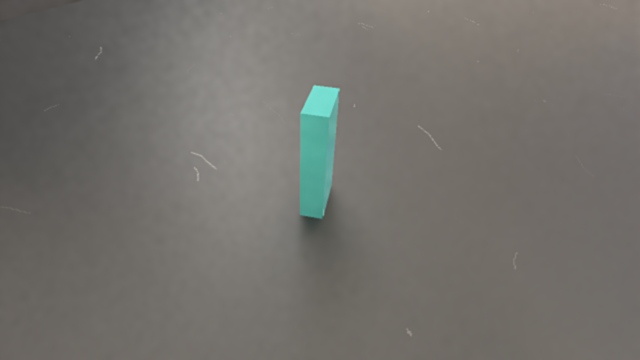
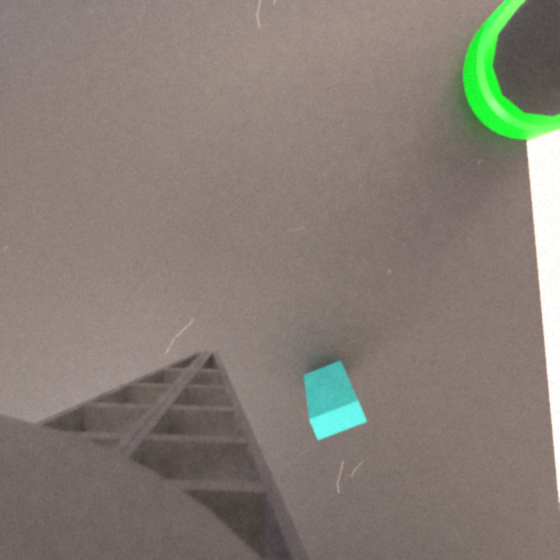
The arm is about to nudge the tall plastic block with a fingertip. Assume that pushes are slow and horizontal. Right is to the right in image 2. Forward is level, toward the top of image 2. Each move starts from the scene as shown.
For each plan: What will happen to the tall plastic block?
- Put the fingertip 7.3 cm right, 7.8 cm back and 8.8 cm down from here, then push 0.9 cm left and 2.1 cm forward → It starts to tip over.
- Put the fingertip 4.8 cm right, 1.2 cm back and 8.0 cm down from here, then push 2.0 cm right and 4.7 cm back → It starts to tip over.
